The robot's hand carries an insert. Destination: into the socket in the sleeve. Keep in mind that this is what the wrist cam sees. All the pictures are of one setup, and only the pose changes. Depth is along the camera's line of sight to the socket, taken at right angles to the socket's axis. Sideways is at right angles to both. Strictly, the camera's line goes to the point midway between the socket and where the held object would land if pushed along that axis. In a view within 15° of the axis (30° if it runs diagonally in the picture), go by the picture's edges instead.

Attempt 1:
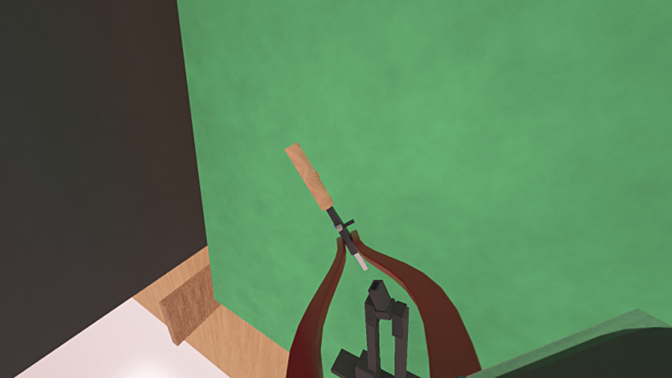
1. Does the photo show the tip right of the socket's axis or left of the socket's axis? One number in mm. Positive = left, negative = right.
1
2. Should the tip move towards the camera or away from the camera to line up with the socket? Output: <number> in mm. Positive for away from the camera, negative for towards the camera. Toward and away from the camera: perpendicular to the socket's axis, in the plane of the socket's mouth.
2
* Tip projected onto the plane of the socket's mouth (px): [374, 287]

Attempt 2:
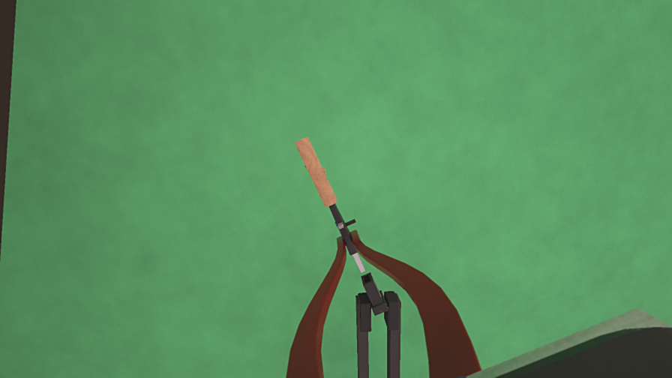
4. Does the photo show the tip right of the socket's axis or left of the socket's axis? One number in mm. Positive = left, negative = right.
0
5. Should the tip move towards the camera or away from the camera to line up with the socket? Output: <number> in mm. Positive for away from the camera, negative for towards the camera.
0
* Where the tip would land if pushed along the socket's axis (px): [366, 278]

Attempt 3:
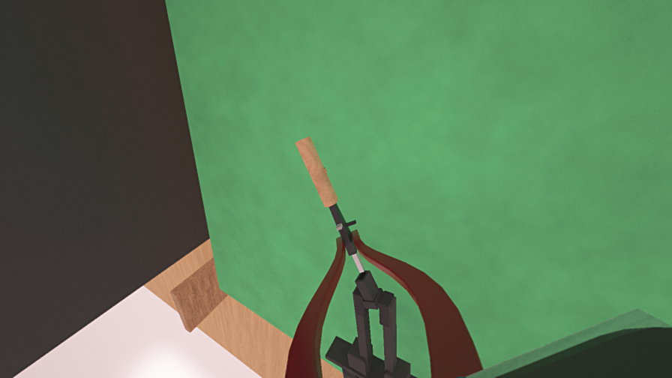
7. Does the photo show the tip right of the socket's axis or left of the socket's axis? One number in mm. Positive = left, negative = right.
-2
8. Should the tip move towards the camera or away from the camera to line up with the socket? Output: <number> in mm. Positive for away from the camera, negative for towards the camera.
6
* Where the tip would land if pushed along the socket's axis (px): [366, 278]

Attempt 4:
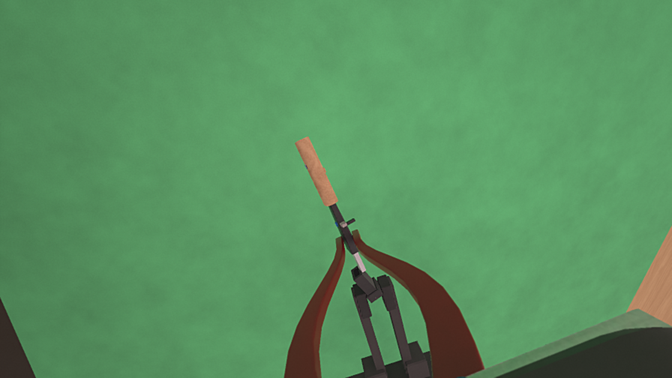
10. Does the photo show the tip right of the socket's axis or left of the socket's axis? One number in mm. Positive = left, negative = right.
-4
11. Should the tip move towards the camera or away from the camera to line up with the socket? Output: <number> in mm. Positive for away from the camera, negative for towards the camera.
6
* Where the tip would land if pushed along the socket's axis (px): [364, 271]

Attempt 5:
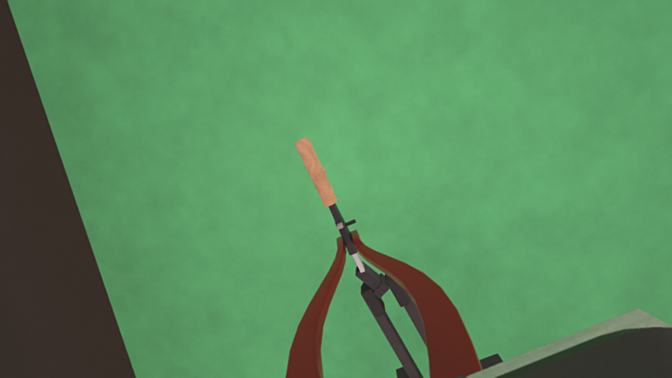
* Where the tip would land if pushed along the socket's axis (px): [363, 270]

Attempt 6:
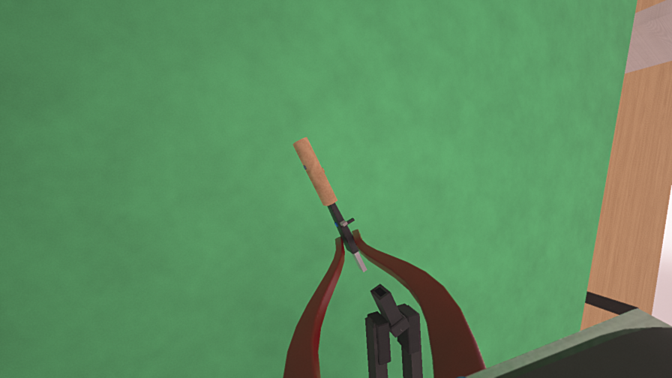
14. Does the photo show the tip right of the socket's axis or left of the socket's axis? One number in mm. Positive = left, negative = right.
3
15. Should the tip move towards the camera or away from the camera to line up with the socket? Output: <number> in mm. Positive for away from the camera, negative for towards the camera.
-29
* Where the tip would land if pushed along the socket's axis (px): [363, 269]

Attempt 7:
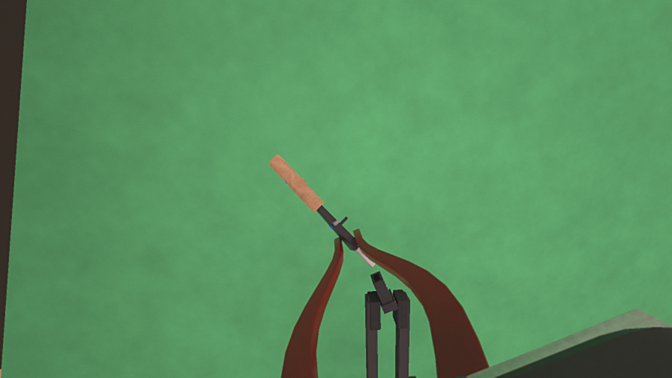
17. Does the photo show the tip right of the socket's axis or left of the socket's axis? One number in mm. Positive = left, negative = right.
-1
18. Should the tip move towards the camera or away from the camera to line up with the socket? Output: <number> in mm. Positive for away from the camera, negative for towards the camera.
5
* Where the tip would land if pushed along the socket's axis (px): [379, 281]

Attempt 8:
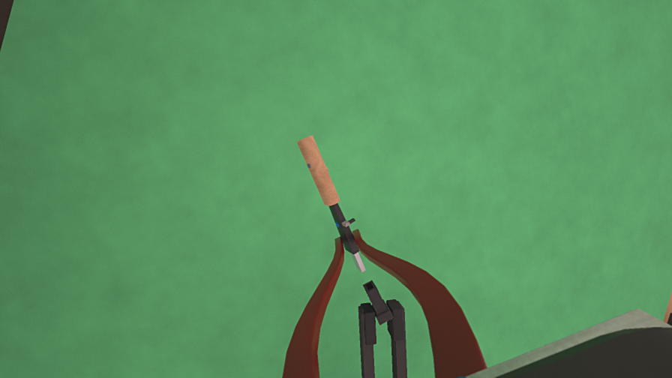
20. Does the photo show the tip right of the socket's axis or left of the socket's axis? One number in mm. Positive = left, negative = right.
0
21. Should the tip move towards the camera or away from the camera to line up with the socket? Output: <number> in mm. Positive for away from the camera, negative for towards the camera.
-2
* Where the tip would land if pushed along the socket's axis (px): [368, 284]
